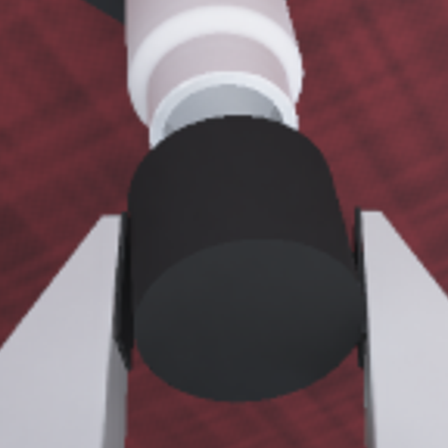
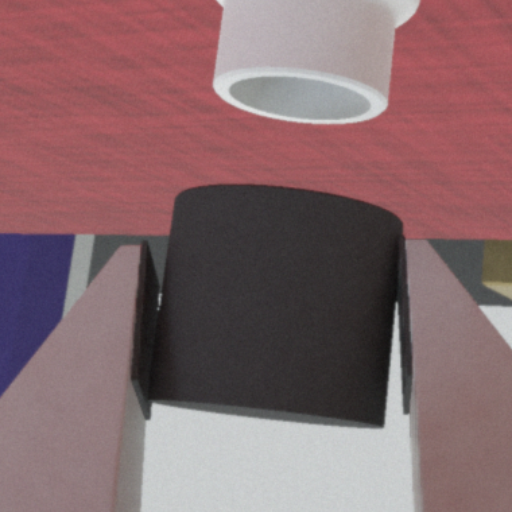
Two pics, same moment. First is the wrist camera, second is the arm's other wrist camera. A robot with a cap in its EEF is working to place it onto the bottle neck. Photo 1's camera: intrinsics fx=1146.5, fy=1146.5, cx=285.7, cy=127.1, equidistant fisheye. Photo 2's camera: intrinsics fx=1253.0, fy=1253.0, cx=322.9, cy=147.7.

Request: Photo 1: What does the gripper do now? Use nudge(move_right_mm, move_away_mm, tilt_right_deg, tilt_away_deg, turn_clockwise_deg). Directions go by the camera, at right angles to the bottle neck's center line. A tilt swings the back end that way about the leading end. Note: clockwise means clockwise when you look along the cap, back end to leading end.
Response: nudge(0.3, 0.0, 0, 0, 0)
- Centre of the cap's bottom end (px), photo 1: (230, 197)
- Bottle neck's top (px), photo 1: (224, 135)
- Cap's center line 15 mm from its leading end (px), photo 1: (244, 283)
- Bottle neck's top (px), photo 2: (299, 99)
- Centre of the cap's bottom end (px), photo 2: (289, 211)
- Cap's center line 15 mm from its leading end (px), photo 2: (273, 350)
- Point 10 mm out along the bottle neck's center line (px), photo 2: (289, 186)
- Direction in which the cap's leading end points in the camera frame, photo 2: [0.11, -0.96, 0.25]
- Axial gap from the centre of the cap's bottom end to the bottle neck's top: 13 mm
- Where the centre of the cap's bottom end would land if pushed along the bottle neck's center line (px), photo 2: (302, 99)
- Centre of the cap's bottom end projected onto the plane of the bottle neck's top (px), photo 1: (221, 135)
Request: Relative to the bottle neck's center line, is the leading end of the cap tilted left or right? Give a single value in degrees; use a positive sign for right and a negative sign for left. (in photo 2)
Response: 0
